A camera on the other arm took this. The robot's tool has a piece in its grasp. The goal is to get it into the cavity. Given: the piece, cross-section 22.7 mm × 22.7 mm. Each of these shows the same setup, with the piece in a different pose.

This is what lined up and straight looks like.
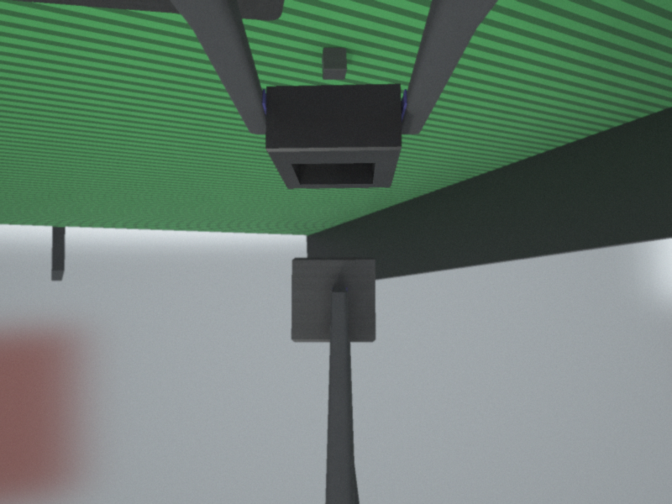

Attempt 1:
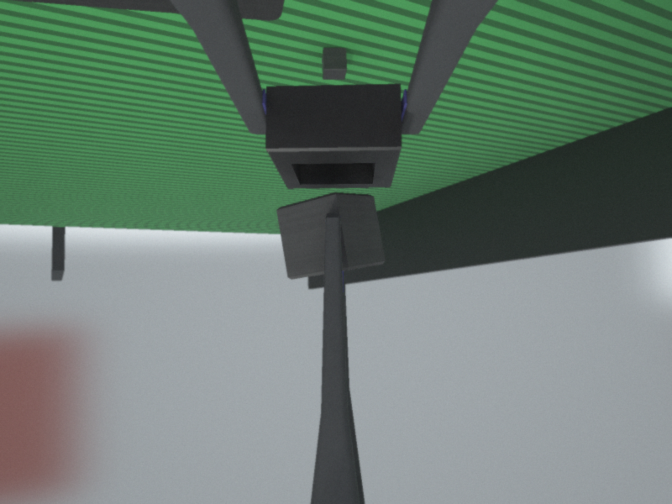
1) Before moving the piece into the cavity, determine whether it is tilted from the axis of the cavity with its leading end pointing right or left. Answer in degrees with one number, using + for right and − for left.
-10
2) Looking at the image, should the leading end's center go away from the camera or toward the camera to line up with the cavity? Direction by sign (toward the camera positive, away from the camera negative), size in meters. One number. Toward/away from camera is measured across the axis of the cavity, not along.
0.0109
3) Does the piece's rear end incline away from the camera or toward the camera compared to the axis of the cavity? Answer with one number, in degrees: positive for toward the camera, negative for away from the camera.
-4
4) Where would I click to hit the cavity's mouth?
(334, 174)
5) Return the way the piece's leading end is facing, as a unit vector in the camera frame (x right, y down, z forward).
[-0.17, -0.99, 0.04]
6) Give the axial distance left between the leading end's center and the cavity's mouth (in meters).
0.0055
